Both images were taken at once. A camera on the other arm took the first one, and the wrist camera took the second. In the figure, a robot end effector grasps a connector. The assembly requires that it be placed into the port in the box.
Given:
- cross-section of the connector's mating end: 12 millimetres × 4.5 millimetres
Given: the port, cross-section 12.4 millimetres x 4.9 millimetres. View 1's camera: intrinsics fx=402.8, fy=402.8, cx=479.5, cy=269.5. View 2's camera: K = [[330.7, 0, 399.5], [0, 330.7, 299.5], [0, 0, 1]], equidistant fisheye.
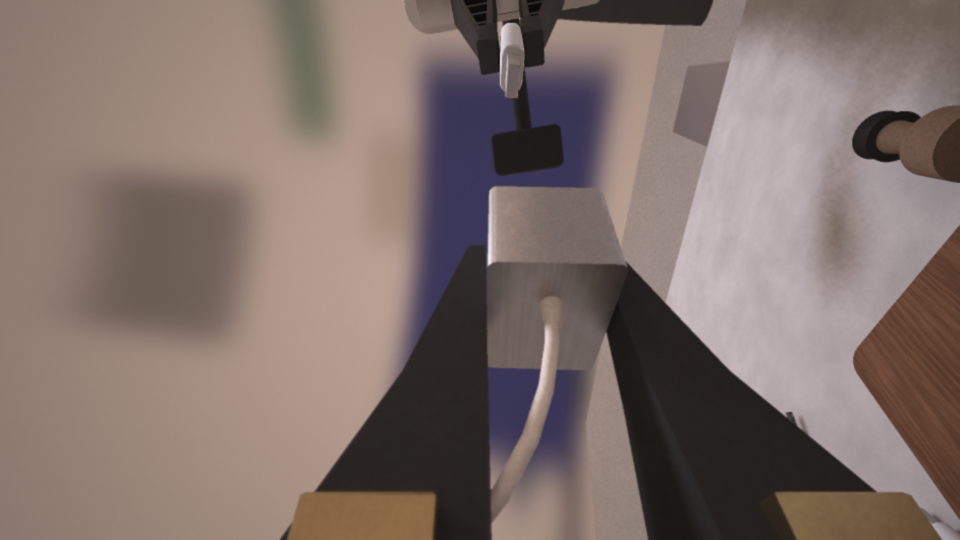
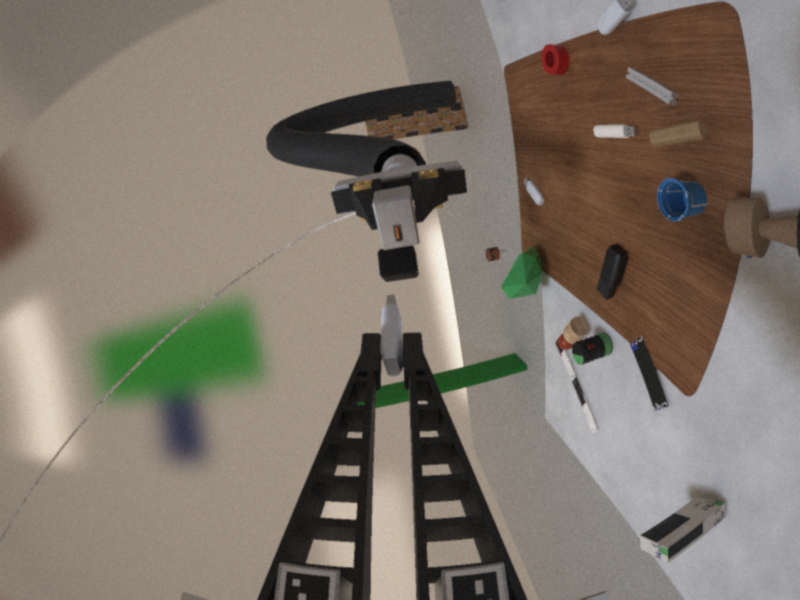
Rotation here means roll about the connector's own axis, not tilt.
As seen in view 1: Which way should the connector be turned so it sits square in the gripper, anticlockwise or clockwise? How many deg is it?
anticlockwise, 11 degrees

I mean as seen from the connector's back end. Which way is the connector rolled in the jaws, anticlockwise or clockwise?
anticlockwise

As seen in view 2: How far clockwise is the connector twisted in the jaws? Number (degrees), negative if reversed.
-11

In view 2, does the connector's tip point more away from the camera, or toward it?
away

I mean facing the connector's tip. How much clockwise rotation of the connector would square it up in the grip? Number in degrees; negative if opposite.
-11
